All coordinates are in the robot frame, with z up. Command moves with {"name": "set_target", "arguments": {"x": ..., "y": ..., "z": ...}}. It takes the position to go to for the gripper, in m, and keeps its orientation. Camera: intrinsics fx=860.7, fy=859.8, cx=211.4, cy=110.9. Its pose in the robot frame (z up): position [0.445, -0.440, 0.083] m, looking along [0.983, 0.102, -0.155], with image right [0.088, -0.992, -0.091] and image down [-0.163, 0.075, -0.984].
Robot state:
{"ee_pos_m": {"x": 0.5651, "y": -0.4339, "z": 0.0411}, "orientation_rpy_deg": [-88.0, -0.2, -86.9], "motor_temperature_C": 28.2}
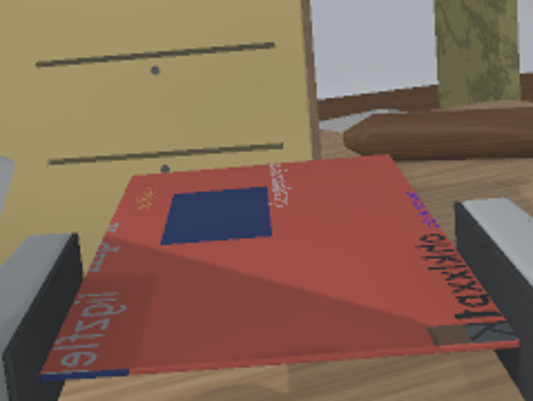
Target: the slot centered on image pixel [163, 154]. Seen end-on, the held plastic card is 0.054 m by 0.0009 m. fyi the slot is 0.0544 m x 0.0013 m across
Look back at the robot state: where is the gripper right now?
{"x": 0.5651, "y": -0.4339, "z": 0.0411}
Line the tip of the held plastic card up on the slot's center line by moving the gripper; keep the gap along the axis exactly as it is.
{"name": "set_target", "arguments": {"x": 0.5651, "y": -0.4116, "z": 0.0423}}
